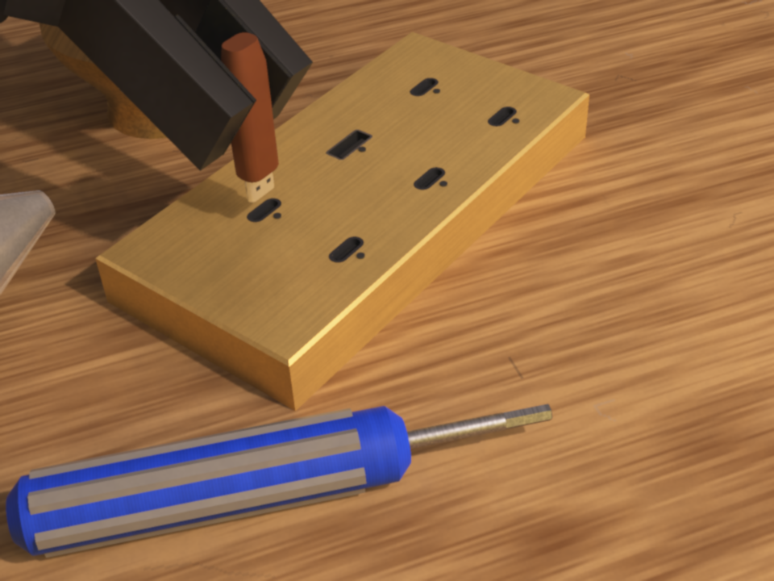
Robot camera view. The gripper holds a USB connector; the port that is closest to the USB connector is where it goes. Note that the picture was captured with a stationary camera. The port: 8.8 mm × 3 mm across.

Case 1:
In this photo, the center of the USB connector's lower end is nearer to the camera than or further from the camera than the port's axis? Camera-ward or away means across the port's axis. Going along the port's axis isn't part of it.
nearer

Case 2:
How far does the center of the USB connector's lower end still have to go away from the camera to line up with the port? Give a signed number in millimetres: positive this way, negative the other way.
+3

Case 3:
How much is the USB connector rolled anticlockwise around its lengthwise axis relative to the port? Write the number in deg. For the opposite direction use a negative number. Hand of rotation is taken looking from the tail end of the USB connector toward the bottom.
0

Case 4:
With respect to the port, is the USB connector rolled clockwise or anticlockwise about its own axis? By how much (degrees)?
0°
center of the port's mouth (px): (264, 210)
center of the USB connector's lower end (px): (261, 193)
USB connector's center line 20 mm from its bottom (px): (251, 123)
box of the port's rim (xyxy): [250, 200, 278, 220]
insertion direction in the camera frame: [0.04, 0.74, 0.67]
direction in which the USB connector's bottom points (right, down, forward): [0.04, 0.74, 0.67]
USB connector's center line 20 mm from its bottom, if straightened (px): (251, 123)
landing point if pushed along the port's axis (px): (264, 219)
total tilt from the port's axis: 0°
